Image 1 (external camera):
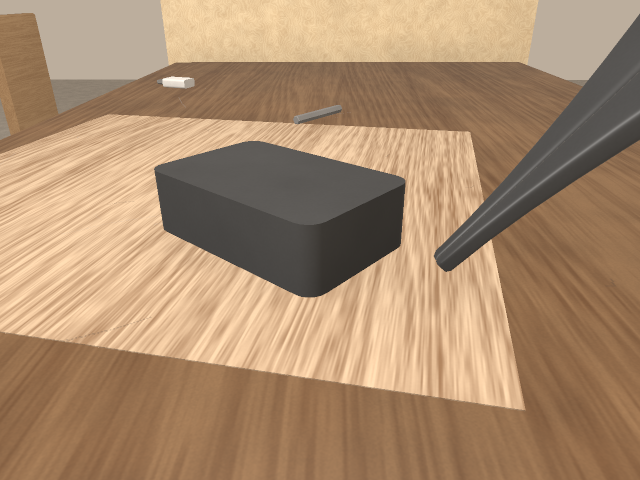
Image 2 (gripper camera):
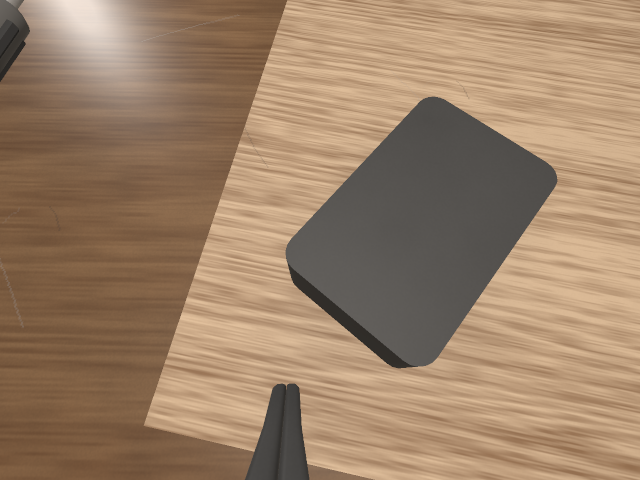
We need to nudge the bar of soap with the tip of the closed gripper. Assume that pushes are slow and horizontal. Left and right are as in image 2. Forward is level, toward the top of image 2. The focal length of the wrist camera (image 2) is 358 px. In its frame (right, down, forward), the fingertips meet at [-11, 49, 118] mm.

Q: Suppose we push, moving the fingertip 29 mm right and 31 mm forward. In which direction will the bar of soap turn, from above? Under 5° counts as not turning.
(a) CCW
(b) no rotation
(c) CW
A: b
